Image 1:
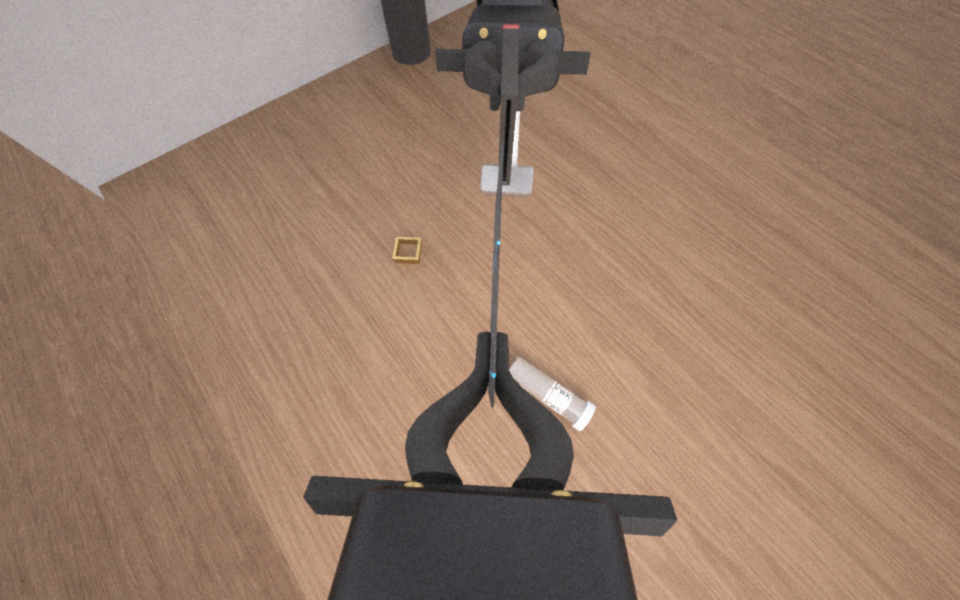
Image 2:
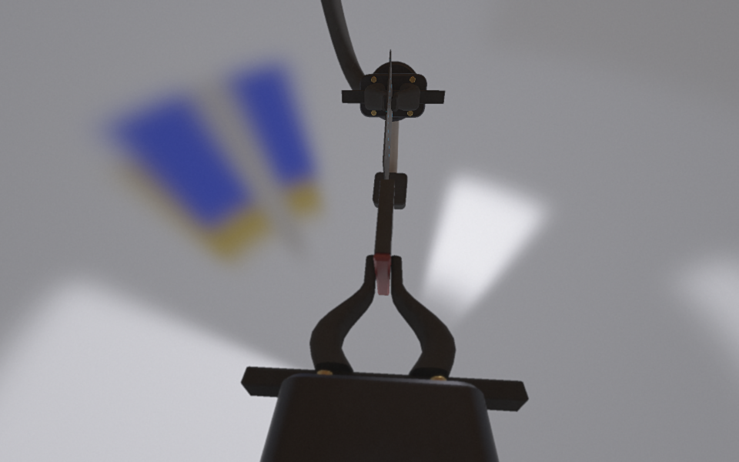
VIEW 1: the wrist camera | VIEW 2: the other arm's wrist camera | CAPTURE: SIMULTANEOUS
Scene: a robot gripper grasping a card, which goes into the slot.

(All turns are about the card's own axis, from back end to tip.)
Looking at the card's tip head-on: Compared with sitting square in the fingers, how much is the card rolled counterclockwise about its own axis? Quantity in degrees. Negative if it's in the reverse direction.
2

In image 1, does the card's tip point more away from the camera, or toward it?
away
